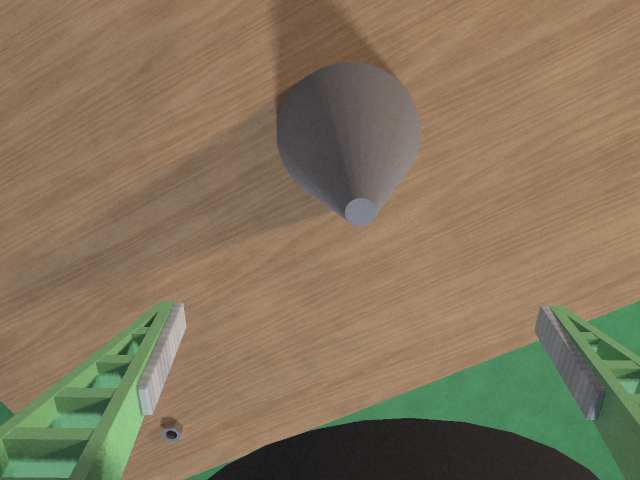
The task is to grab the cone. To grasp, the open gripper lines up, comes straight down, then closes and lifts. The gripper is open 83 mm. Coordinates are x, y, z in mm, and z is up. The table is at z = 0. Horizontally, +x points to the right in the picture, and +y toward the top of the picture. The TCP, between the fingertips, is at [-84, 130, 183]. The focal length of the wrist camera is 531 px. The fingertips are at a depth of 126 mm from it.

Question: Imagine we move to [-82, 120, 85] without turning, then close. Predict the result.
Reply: It's held firmly, and lifts cleanly.

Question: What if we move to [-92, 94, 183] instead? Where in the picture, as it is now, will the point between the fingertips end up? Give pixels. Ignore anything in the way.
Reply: [325, 428]

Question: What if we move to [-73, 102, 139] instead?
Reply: [382, 310]

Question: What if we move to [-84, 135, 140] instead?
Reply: [352, 221]

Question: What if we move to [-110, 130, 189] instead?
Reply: [247, 328]

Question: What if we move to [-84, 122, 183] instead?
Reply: [359, 342]

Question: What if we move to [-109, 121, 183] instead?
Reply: [257, 347]

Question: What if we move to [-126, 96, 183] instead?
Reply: [197, 422]
